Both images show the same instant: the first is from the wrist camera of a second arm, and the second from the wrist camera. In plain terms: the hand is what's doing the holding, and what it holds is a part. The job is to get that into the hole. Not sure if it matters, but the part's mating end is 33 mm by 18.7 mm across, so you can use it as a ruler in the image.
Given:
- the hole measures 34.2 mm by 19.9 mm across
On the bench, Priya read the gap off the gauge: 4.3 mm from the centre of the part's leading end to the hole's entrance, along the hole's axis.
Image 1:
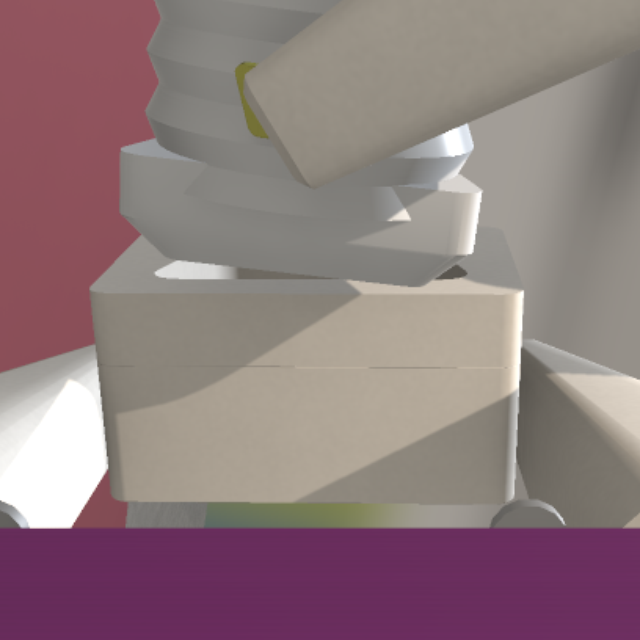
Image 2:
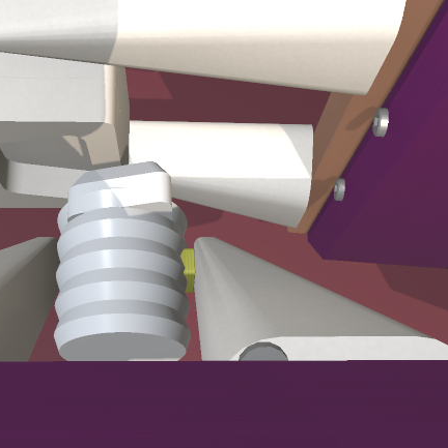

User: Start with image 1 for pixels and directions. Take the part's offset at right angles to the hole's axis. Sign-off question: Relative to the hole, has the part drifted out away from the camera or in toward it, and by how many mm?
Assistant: In toward the camera, 15.6 mm
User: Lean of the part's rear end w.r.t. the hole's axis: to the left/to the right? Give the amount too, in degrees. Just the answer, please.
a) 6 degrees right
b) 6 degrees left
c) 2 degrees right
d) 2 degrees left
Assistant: a
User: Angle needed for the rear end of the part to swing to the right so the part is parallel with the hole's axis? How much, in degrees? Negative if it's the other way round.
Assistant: -6
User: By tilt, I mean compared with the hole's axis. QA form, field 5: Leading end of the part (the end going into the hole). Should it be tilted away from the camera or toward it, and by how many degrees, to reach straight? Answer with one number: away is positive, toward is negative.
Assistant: -2°
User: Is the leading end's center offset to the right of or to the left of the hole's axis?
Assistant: left
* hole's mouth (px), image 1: [315, 256]
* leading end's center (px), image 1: [300, 253]
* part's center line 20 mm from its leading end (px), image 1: [318, 46]
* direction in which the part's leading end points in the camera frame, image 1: [-0.11, 0.91, 0.39]
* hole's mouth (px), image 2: [43, 171]
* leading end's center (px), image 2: [122, 193]
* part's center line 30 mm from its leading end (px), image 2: [123, 341]
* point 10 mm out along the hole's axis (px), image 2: [41, 220]
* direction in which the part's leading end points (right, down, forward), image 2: [-0.03, -0.94, 0.33]
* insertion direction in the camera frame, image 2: [0.00, -0.97, 0.22]
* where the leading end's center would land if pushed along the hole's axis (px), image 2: [123, 172]
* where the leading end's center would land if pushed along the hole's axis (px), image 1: [301, 294]
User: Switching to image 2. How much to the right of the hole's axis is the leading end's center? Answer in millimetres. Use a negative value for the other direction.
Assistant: 15.6
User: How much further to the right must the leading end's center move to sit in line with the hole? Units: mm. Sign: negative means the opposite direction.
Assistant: -15.6
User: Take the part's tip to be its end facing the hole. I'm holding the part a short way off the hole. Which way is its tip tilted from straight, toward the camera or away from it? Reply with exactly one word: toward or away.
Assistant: away
